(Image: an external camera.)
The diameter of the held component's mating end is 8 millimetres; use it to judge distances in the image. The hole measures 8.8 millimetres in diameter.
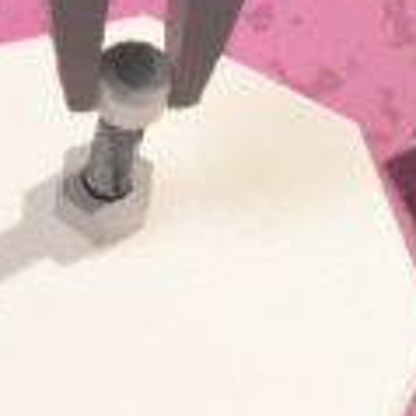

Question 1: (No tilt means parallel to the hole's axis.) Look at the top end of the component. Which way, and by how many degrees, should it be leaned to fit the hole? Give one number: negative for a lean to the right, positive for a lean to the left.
-2°
